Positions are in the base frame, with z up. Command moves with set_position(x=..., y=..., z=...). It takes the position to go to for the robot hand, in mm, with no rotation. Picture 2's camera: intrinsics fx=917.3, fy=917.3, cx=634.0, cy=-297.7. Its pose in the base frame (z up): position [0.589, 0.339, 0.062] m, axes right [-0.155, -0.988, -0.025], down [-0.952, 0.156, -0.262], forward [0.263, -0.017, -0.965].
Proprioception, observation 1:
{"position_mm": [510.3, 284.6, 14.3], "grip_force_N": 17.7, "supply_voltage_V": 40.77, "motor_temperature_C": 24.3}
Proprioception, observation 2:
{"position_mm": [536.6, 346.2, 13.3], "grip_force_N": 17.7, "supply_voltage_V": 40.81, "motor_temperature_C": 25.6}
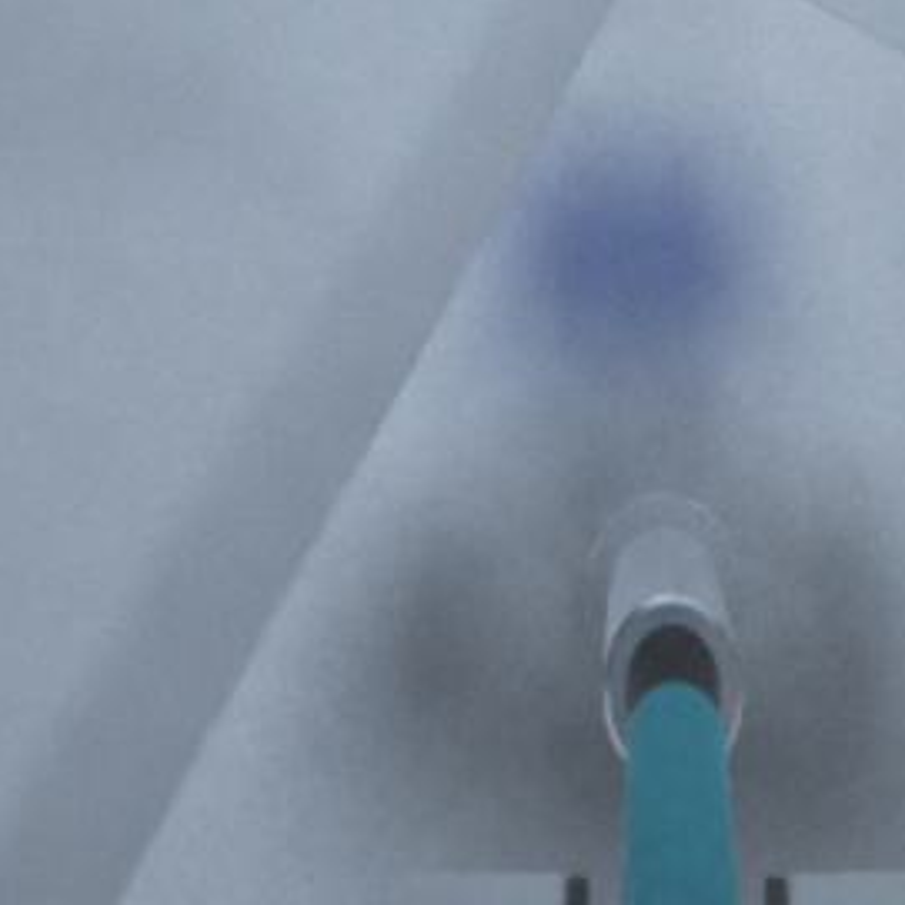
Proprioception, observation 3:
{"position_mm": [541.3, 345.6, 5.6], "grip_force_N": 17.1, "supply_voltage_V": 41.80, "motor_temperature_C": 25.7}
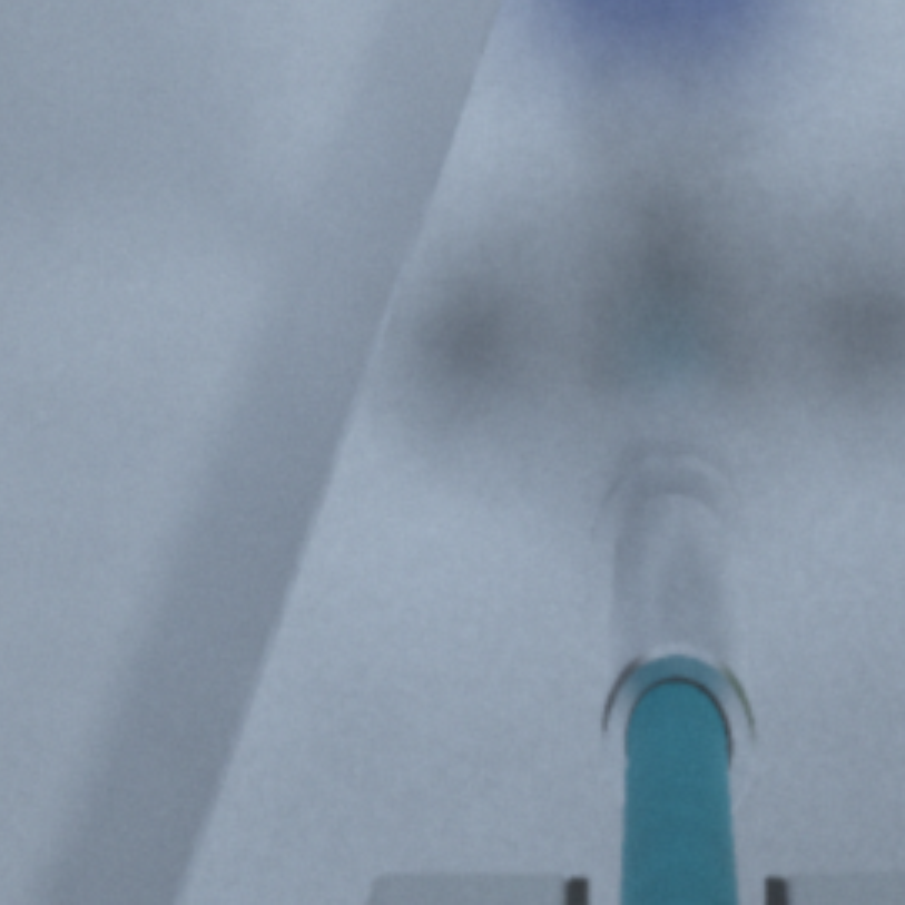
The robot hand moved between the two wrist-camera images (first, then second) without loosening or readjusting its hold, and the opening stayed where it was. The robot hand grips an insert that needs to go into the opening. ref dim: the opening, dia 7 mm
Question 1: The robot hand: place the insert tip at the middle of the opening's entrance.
set_position(x=541.2, y=345.5, z=5.4)
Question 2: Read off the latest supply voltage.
41.80 V
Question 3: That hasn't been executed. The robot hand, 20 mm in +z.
set_position(x=541.3, y=345.6, z=25.6)
